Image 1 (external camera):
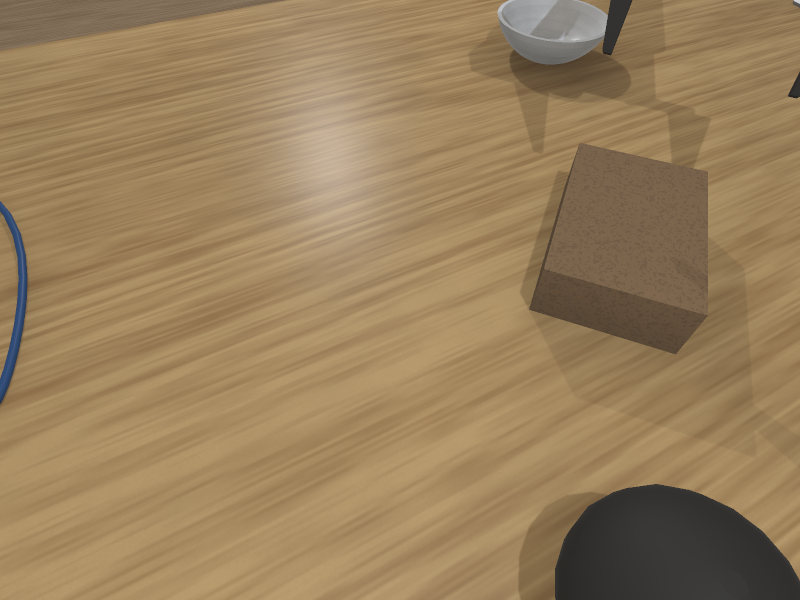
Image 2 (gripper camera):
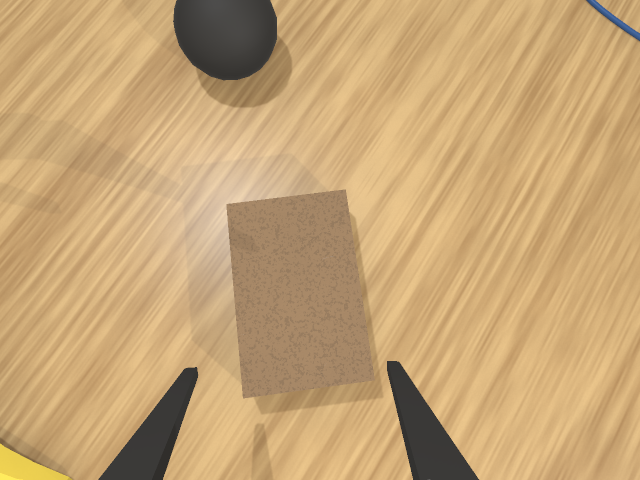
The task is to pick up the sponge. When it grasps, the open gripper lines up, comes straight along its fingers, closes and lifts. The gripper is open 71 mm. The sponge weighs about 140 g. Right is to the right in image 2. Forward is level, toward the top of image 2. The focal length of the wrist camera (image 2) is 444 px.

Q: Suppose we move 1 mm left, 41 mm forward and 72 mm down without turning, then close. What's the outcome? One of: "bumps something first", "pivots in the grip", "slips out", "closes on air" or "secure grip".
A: secure grip

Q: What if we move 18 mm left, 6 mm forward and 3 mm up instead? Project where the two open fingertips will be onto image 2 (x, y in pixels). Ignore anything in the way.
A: (147, 355) and (338, 349)

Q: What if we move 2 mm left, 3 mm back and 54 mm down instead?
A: (222, 371) and (367, 367)

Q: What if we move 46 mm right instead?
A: (321, 371) and (510, 365)

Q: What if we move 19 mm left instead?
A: (146, 371) and (336, 365)

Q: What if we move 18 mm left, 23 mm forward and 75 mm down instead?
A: (203, 320) and (332, 316)

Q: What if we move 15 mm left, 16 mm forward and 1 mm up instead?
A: (159, 326) and (345, 320)

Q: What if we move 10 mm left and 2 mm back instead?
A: (171, 377) and (361, 371)

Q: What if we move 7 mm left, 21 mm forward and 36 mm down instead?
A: (205, 318) and (357, 314)
